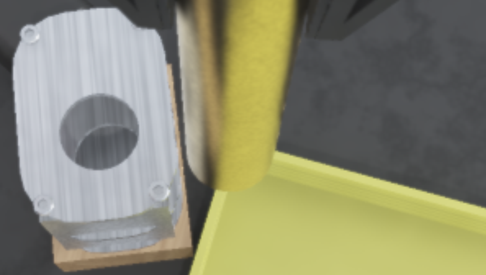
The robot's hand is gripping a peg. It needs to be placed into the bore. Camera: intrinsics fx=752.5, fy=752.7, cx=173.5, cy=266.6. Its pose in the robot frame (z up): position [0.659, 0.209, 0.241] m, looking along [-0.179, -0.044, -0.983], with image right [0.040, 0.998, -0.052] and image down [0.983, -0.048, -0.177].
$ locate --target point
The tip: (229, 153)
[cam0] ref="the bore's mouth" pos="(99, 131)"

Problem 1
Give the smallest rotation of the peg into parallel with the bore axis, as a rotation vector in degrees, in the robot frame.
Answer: [1, 3, 0]
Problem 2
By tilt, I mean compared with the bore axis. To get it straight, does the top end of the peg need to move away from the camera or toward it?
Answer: Toward
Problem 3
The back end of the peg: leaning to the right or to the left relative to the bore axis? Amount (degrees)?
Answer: 1.0° right
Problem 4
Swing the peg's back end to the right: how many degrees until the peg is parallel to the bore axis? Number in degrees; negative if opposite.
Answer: -1.0
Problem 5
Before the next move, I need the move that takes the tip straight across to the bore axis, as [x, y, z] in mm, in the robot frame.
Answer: [-11.7, -33.0, 0.0]
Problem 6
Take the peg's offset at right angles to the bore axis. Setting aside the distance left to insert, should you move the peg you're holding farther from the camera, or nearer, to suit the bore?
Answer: Farther
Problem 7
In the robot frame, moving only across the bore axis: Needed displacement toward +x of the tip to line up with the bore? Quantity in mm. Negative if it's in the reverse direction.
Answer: -12
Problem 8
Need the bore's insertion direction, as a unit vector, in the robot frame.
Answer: [0.00, 0.00, -1.00]
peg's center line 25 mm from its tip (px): (233, 108)
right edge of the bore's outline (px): (138, 123)
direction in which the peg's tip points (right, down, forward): [0.04, 0.23, 0.97]
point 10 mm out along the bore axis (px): (93, 117)
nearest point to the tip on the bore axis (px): (92, 115)
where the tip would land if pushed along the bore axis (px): (229, 167)
